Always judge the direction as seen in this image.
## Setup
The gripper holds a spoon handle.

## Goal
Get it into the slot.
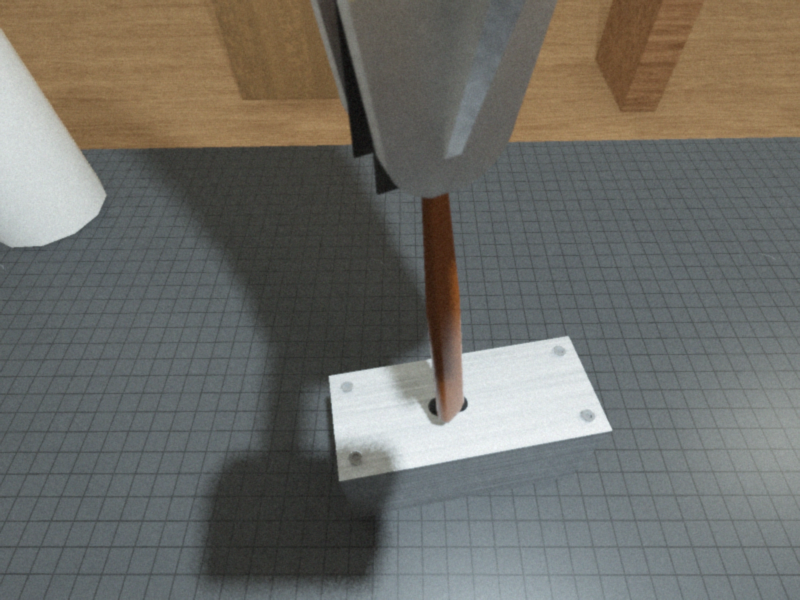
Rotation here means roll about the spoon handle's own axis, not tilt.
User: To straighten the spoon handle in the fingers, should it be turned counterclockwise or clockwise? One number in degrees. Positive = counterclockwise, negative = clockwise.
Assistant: -23

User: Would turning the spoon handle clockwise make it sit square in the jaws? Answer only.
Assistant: yes
